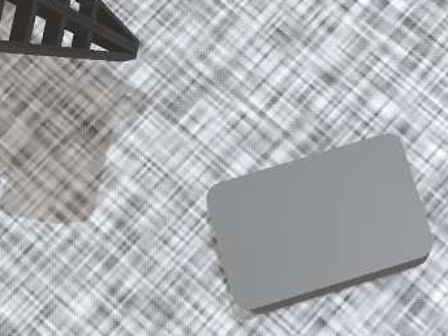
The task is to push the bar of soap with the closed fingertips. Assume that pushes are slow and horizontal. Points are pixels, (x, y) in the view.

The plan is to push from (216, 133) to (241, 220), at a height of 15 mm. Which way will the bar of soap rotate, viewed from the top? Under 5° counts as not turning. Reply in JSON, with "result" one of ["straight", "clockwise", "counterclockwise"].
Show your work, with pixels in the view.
In the view, it goes mostly down.
The center of mass is at (321, 225).
The push's line passes left of the center of mass.
Pushing down, left of the center of mass, turns it counterclockwise.
Answer: {"result": "counterclockwise"}
